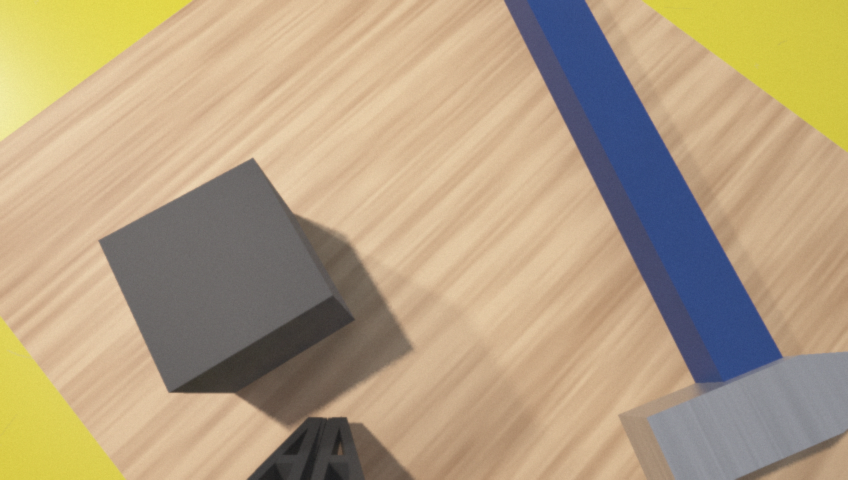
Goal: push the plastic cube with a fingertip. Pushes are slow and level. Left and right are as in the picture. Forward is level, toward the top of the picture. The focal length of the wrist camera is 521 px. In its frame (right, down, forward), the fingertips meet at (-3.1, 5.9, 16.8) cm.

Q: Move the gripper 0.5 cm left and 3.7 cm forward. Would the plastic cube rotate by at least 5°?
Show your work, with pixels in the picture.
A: The push goes from (327, 422) to (317, 309).
In the picture, it goes mostly up.
The center of mass is at (242, 285). Projected to the push's height, it's at (258, 294).
The push's line passes right of the center of mass.
Pushing up, right of the center of mass, turns it counterclockwise.
Answer: Yes.
